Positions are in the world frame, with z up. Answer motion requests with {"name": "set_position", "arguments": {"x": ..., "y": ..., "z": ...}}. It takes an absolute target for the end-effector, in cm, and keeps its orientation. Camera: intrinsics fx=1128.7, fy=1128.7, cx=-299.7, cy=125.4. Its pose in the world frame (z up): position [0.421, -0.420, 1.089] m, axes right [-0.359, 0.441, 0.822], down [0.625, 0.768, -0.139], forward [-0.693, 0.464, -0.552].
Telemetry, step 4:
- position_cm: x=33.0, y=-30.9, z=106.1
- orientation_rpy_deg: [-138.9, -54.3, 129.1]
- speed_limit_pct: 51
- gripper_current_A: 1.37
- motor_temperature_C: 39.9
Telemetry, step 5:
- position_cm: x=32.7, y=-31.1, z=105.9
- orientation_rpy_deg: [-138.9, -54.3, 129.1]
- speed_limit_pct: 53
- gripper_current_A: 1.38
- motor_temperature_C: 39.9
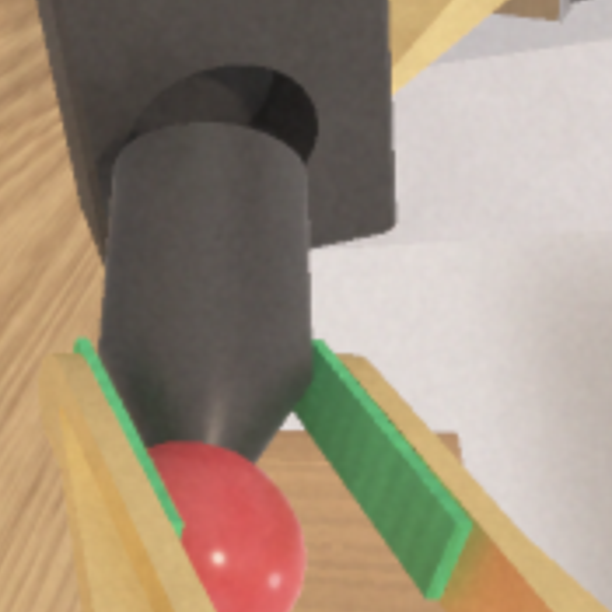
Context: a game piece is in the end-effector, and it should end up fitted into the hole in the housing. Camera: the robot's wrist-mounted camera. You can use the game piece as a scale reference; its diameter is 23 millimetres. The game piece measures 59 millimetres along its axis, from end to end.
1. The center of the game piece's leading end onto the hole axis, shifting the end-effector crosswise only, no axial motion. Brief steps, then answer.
Now at x=32.7, y=-31.1, z=105.9
Move by x=-0.1, y=0.2, z=0.3
x: 32.7 - 0.1 = 32.6
y: -31.1 + 0.2 = -30.9
z: 105.9 + 0.3 = 106.2
Answer: {"name": "set_position", "arguments": {"x": 32.6, "y": -30.9, "z": 106.2}}
